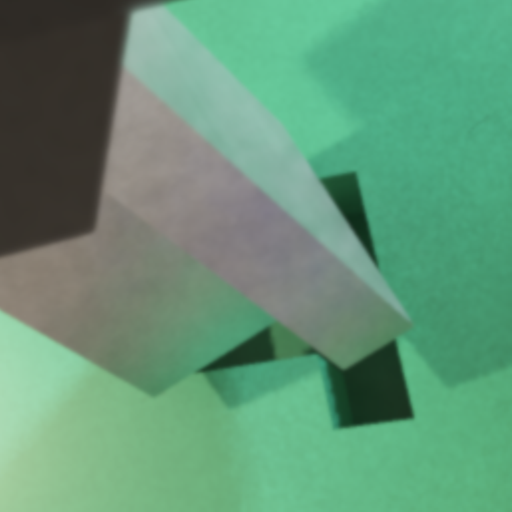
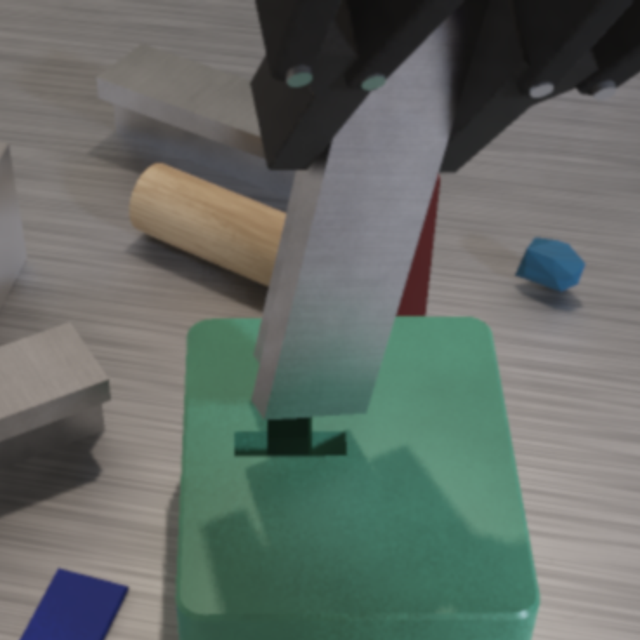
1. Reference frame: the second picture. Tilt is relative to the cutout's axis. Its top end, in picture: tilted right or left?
right
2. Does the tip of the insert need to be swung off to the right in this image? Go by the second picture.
Yes.
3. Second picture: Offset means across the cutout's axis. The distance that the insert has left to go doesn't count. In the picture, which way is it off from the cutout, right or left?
right
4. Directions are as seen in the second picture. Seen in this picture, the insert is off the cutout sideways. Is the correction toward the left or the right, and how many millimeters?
Toward the left, 1.0 mm
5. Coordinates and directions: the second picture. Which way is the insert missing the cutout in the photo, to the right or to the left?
It's missing it to the right.
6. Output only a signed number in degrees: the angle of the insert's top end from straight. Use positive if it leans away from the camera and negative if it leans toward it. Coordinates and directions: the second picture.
12
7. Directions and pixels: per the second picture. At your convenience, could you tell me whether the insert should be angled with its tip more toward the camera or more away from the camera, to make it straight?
Away
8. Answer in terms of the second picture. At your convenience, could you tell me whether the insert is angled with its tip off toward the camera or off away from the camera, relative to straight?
Toward
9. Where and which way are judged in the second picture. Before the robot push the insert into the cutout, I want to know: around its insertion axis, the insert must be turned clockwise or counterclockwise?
Clockwise
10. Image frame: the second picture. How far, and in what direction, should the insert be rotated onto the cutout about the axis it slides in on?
20 degrees clockwise
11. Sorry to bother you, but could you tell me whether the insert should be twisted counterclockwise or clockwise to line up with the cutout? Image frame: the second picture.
Clockwise
